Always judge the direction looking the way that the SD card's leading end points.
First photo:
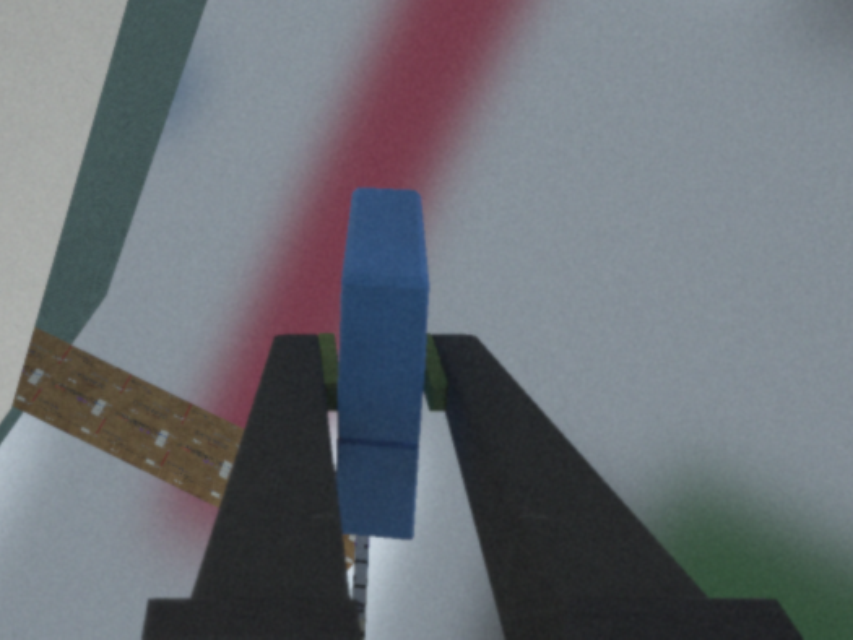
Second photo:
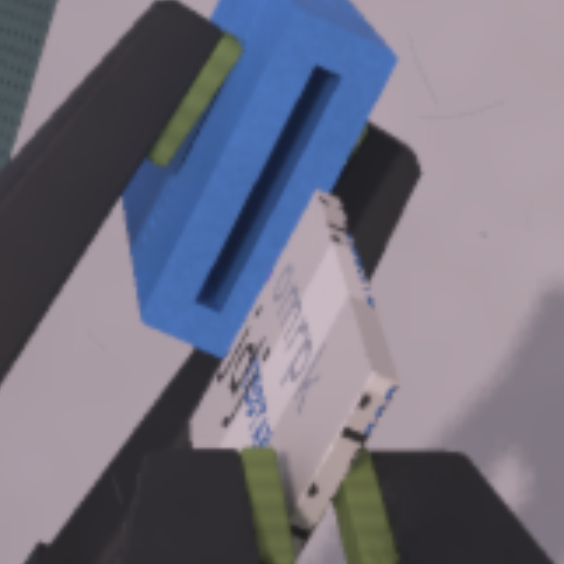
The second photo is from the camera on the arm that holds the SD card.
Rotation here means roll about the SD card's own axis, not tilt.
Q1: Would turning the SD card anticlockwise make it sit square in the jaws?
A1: Yes
